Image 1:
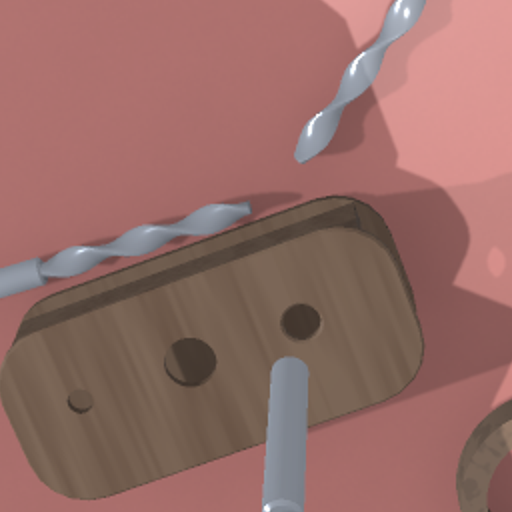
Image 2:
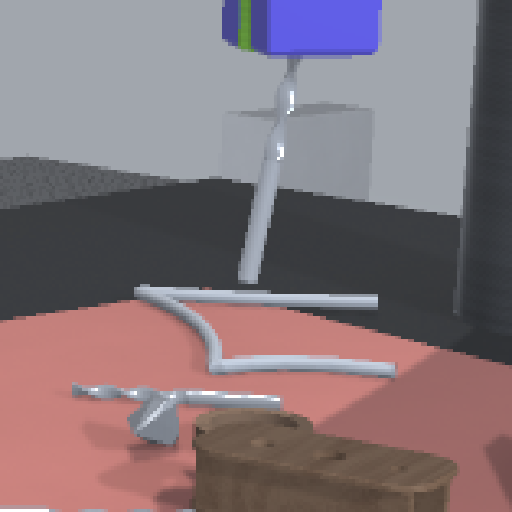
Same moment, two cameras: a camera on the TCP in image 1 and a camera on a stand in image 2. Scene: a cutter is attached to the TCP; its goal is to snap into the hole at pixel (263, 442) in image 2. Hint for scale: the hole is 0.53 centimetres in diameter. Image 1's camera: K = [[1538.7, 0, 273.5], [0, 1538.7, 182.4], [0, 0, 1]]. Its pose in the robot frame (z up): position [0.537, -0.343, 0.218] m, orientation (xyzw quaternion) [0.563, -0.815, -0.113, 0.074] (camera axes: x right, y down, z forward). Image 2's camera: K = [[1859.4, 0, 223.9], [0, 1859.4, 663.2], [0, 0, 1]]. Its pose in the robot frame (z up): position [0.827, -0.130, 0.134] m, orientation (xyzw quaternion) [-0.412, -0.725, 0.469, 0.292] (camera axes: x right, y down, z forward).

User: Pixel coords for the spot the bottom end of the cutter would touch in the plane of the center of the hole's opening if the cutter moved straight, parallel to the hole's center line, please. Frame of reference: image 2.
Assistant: (239, 450)

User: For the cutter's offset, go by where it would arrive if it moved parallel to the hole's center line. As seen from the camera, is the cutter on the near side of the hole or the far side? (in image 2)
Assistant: near

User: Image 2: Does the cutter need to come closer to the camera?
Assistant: No.

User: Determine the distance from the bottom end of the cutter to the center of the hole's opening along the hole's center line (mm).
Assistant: 37.6 mm

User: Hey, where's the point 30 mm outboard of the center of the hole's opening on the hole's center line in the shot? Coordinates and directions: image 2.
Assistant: (269, 311)

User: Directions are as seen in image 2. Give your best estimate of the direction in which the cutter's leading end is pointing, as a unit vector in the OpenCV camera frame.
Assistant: [-0.21, 0.94, 0.28]

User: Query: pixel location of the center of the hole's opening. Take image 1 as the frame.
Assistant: (302, 323)

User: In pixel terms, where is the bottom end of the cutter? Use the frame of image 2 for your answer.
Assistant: (246, 282)

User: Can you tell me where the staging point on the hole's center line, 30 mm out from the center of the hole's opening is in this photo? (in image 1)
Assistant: (304, 411)

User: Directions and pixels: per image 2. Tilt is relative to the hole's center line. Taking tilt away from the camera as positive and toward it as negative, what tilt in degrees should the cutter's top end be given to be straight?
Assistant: -6°

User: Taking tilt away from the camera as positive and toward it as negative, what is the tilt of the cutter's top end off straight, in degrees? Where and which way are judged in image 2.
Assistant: +6°

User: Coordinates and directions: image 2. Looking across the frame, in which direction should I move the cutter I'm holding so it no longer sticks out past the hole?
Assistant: To the right.

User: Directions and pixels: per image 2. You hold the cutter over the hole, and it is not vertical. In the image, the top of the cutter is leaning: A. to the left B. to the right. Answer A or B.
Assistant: B

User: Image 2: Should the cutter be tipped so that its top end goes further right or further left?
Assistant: left

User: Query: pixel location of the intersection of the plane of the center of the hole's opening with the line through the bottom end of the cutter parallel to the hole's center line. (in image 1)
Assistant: (289, 265)

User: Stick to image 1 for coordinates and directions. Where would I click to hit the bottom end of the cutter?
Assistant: (290, 370)

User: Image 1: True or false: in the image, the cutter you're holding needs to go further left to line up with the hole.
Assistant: False

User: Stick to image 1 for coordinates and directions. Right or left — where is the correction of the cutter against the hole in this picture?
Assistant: Right
